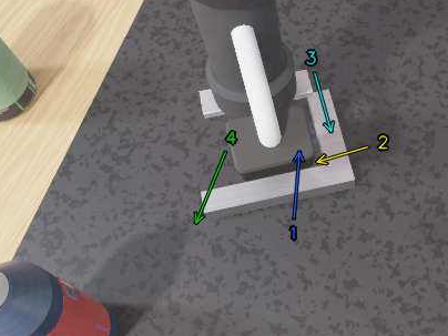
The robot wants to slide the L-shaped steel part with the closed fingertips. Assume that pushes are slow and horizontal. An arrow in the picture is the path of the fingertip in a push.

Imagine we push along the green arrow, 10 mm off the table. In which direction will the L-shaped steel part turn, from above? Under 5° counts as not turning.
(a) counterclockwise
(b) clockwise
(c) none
a

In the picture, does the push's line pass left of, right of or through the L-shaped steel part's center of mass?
Left of it

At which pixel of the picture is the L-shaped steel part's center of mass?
(297, 166)

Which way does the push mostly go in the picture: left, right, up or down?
down
